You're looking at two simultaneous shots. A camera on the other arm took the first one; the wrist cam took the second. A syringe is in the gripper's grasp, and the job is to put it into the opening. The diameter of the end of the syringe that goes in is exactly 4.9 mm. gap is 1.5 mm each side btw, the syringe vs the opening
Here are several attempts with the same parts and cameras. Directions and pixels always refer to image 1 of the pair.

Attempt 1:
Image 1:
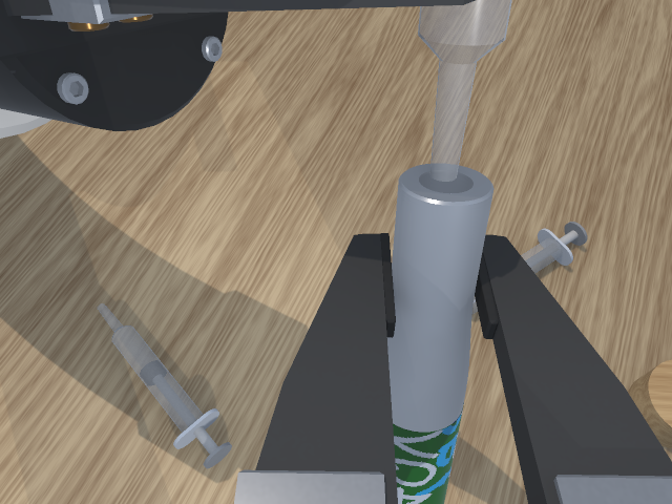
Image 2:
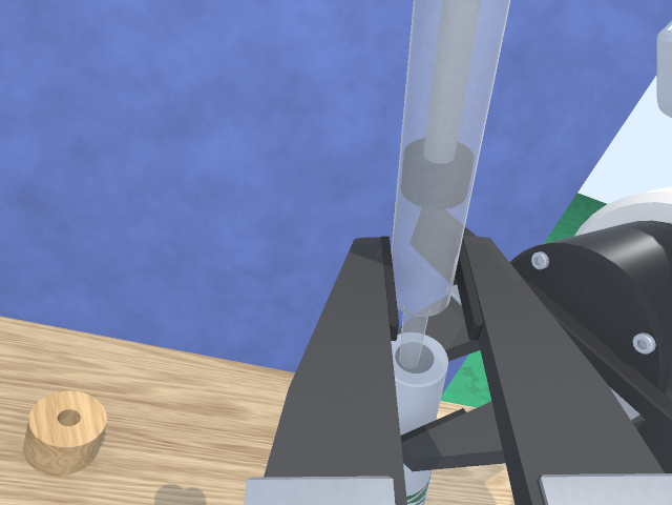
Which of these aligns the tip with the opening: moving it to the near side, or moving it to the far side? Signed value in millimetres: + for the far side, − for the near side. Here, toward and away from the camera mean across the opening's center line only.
-1.4

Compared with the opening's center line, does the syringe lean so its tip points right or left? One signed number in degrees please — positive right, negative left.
0

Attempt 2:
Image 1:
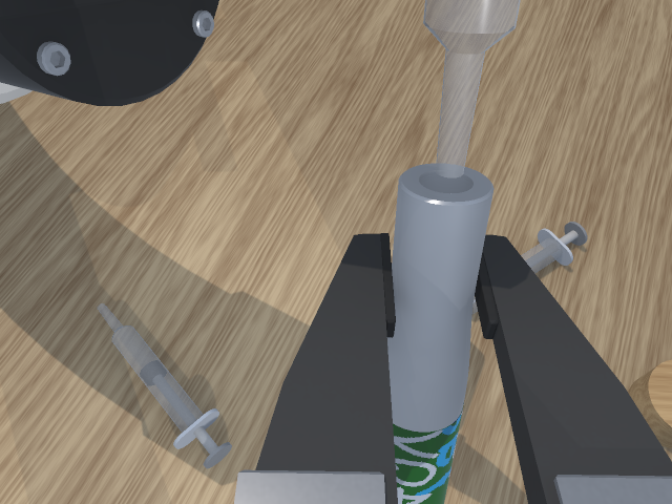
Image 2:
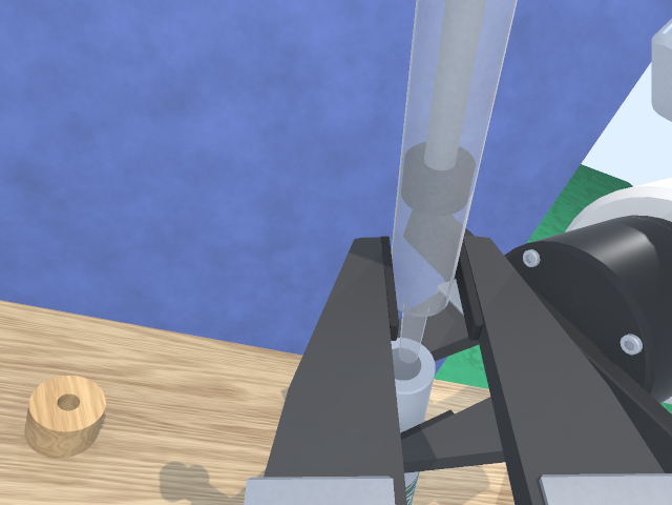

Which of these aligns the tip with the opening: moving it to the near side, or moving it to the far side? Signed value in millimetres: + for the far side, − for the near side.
1.3

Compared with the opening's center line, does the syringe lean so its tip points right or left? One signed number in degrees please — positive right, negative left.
0
